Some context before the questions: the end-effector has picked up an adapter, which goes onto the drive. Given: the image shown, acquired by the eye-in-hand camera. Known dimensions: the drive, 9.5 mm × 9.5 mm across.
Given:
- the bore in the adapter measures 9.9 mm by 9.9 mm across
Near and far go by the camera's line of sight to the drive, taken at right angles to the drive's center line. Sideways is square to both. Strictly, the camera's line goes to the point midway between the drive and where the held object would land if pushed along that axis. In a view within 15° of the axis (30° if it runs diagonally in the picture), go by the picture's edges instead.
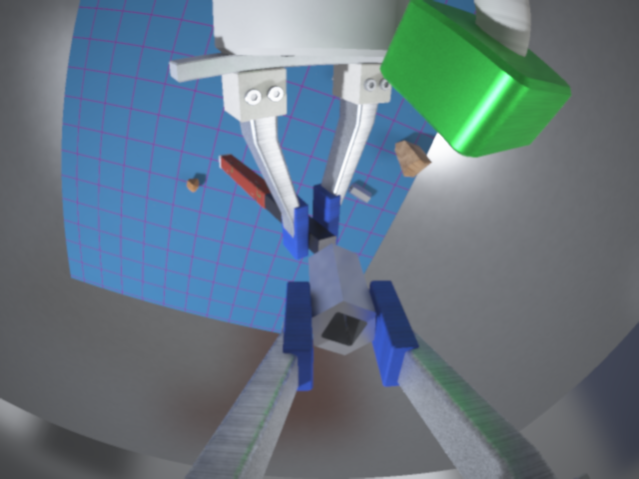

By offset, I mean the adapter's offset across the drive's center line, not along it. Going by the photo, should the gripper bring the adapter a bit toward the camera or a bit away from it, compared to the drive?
A bit away from the camera, 18.8 mm.
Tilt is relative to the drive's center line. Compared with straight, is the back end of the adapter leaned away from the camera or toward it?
Toward the camera
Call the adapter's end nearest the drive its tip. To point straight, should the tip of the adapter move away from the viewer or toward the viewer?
toward
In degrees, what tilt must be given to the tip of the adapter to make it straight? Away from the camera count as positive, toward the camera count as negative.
-25°
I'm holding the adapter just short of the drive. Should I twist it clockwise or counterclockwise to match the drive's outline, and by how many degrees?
Counterclockwise, 25 degrees.
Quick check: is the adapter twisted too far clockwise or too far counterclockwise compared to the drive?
clockwise
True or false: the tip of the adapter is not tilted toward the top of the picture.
False
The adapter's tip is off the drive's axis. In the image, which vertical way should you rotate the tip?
Down
